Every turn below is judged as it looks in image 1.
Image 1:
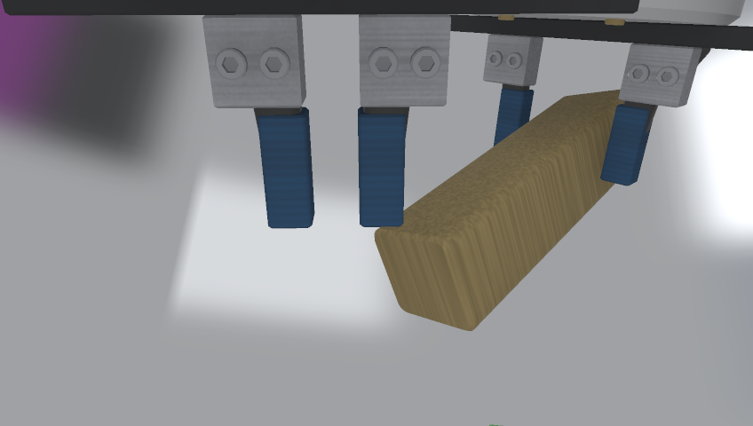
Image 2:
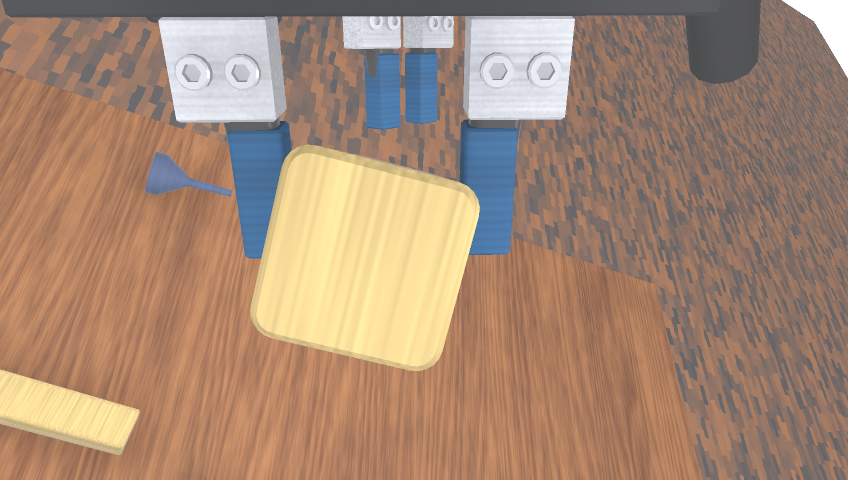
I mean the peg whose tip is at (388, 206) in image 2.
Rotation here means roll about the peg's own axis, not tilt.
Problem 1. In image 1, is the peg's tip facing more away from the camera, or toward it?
toward

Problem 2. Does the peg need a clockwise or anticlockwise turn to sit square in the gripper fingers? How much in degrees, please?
clockwise, 15.0 degrees

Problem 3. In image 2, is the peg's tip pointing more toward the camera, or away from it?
away
